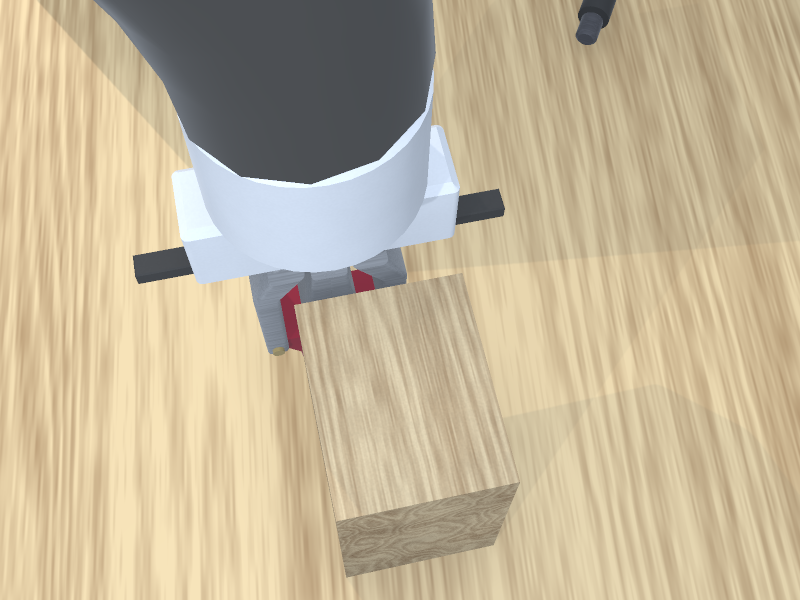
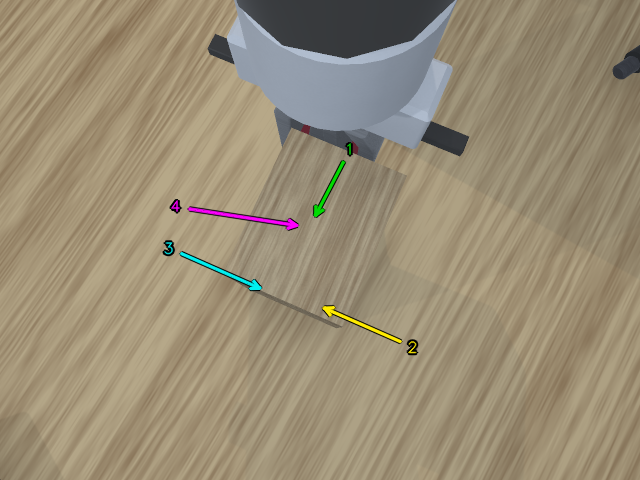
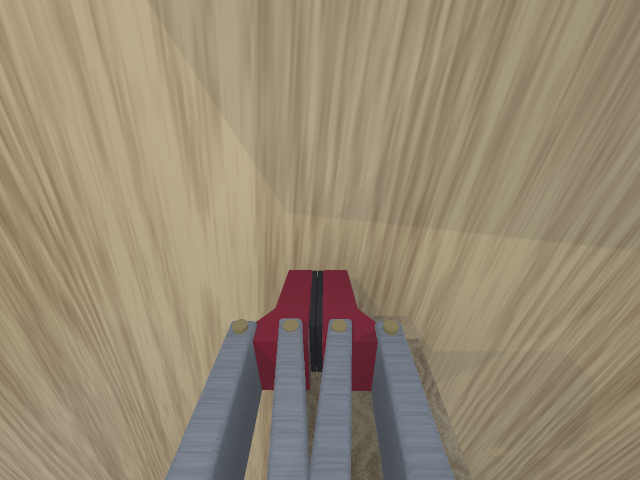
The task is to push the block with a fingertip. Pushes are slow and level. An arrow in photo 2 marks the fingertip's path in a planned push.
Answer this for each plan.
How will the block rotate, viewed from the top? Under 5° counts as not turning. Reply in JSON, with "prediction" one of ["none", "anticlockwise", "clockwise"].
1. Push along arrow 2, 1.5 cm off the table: {"prediction": "clockwise"}
